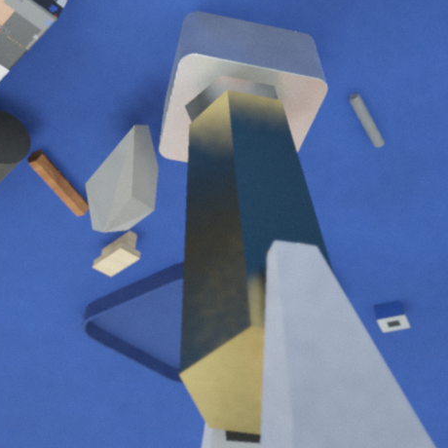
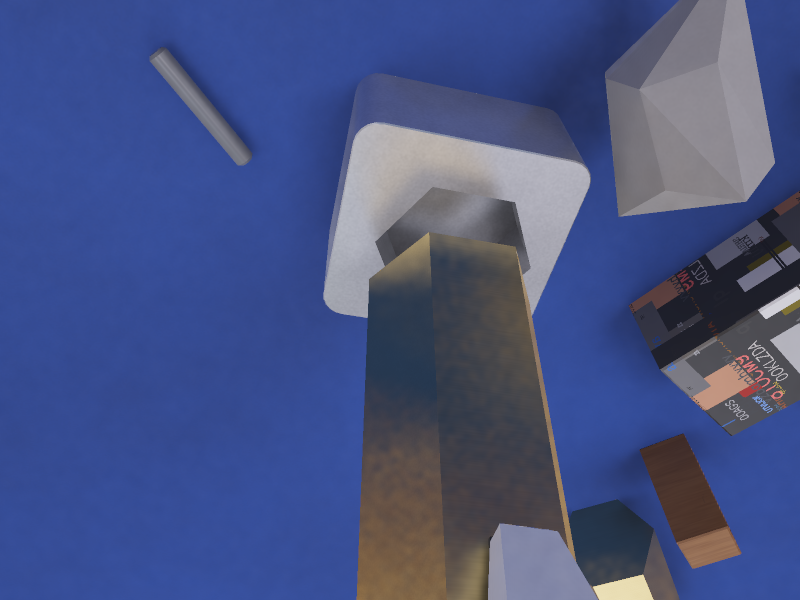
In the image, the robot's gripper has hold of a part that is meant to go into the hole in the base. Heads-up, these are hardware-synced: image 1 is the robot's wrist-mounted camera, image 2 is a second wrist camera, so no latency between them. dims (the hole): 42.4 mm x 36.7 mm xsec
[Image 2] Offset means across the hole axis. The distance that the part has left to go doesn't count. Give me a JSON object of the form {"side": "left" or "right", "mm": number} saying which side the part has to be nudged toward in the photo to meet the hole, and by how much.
{"side": "right", "mm": 2.3}

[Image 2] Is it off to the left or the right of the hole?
left

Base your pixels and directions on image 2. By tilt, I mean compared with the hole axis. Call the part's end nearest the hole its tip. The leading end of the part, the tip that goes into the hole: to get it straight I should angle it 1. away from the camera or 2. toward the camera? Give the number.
1

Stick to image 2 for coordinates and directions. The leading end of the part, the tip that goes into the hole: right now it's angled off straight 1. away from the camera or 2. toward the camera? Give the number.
2

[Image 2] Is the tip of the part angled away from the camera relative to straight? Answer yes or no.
no

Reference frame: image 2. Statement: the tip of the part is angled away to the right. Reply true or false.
true

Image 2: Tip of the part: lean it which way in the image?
Left

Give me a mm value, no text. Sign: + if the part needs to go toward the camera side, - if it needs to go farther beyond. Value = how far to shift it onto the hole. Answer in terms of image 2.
1.5
